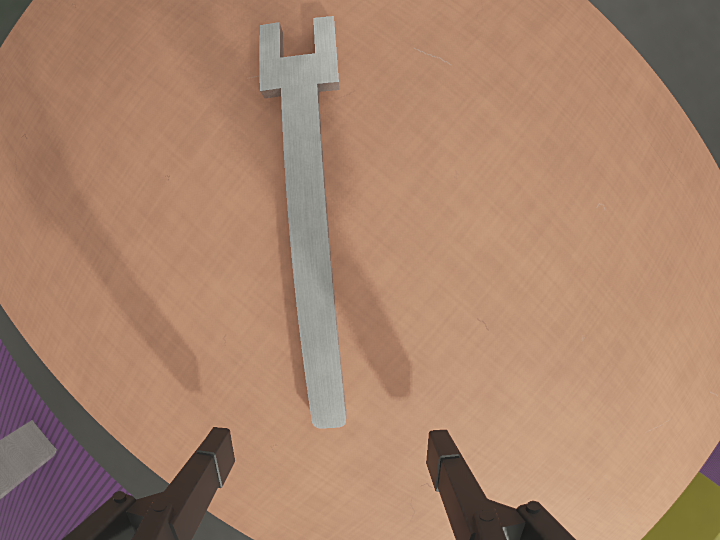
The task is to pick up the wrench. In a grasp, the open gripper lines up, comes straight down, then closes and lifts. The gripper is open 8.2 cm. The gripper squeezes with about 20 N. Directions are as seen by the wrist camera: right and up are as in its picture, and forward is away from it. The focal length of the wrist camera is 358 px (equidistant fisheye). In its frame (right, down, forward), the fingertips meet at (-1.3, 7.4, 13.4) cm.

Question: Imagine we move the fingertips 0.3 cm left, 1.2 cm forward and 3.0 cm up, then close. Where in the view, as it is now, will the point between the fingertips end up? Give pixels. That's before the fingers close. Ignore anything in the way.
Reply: (322, 374)

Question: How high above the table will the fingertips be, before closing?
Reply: 0.5 cm

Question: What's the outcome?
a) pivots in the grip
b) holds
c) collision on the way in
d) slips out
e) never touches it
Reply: b

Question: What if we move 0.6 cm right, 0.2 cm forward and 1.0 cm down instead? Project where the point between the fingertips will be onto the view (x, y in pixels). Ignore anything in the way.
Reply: (344, 468)

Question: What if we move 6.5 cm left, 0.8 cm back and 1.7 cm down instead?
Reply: (183, 477)
